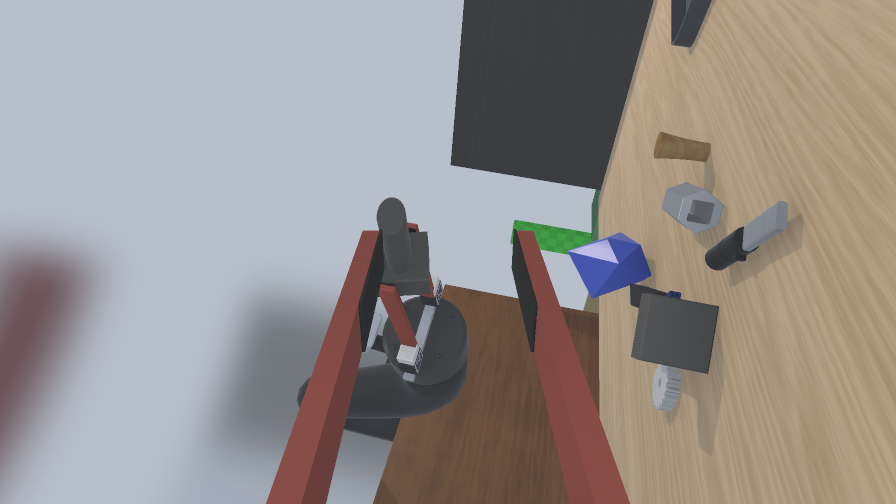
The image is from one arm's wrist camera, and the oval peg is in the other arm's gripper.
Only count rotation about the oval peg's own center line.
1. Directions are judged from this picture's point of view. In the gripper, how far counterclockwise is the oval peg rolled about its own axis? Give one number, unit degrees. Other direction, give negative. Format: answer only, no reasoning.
+18
